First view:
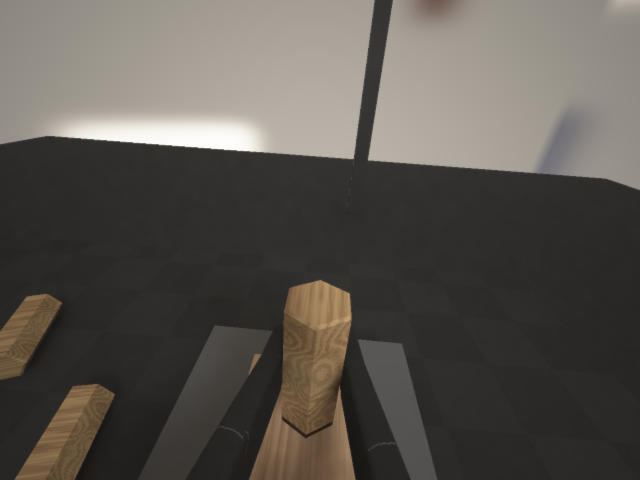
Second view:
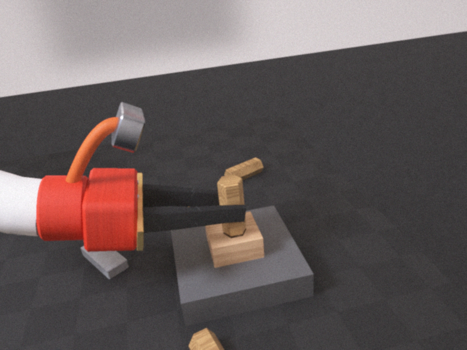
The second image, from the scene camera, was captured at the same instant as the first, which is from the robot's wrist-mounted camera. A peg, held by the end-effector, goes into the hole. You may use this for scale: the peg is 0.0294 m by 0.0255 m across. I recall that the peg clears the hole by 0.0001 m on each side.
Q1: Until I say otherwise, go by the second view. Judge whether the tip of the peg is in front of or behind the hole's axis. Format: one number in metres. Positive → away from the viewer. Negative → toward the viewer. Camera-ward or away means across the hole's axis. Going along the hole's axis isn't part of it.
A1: 0.0000

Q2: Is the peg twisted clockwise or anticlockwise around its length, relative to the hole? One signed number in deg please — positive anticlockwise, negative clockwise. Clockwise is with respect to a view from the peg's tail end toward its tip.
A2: 0
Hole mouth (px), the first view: [308, 407]
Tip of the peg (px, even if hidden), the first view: [308, 404]
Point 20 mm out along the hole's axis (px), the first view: [310, 383]
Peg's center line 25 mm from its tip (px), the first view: [311, 373]
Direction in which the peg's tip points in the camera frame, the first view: [-0.07, 0.87, 0.48]
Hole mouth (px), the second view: [234, 231]
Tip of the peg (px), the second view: [234, 229]
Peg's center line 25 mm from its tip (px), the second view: [232, 212]
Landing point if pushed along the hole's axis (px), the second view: [234, 231]
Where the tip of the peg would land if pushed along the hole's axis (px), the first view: [308, 407]
